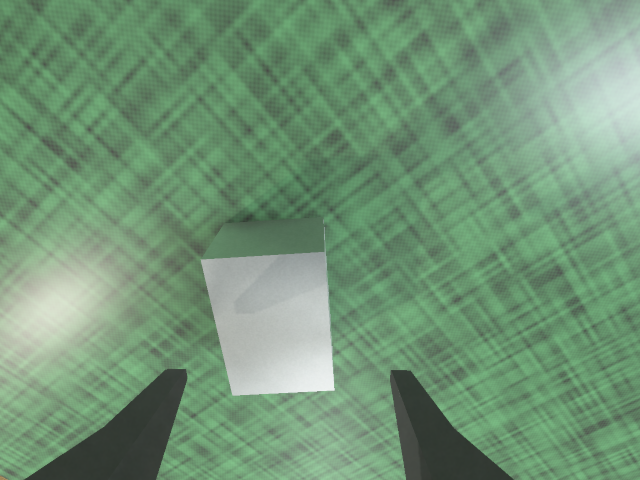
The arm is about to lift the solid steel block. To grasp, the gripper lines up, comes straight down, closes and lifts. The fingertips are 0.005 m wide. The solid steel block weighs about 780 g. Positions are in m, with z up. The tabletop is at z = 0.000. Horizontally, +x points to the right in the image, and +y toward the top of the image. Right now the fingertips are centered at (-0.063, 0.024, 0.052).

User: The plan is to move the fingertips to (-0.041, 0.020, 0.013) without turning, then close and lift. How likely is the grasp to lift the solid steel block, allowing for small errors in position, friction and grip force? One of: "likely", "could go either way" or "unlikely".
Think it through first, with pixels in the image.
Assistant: Open fingertips: (266, 313) and (422, 314)
Their height above the table: 0.013 m
Way in: a finger hits the solid steel block at (246, 348).
Answer: unlikely

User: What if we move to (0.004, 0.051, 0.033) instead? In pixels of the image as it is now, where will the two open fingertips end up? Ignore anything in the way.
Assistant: (375, 277) and (568, 278)

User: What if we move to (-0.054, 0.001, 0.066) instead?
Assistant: (210, 453) and (419, 454)

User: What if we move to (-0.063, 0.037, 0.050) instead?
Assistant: (182, 337) and (392, 338)

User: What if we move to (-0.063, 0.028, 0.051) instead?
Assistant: (186, 360) and (390, 361)
